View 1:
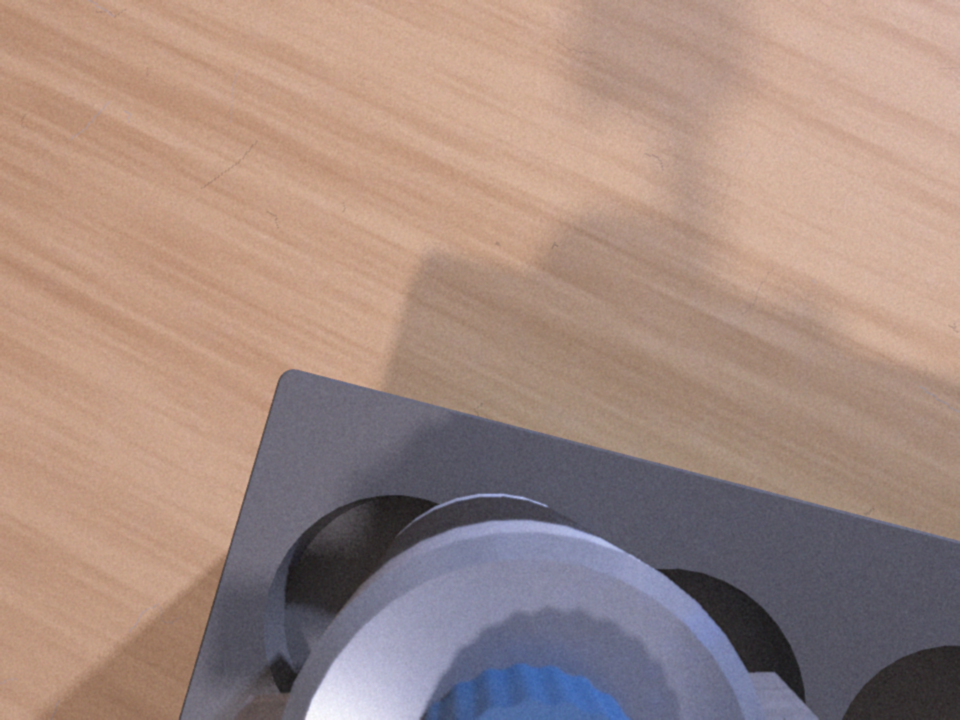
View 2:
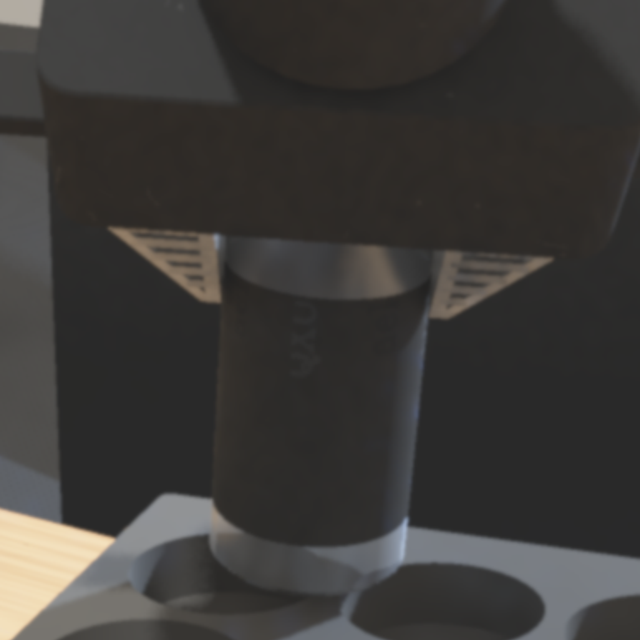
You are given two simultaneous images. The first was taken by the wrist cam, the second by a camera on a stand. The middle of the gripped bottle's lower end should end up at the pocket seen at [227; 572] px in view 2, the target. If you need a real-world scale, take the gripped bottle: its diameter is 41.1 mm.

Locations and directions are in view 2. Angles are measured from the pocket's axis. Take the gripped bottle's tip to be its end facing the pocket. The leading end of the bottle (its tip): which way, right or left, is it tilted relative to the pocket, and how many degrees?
Left, 3°
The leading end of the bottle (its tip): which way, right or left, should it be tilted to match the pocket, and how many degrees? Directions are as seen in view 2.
Right, 3°
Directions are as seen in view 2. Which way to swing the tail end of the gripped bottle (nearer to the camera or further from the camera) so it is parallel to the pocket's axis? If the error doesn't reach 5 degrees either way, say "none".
none
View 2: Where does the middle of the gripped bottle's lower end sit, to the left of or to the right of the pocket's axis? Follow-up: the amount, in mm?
16.6 mm right
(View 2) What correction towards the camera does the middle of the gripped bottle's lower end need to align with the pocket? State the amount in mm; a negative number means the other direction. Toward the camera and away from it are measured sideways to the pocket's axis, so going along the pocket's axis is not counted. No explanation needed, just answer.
-0.5
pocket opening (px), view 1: (391, 624)
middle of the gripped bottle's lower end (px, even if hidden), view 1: (491, 622)
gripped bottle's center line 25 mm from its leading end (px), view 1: (497, 653)
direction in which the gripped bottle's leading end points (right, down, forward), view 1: [-0.02, 0.09, 1.00]
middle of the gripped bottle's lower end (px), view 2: (305, 553)
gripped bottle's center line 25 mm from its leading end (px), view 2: (314, 446)
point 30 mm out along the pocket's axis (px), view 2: (227, 439)
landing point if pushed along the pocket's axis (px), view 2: (305, 573)
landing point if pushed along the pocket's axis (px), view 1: (492, 619)
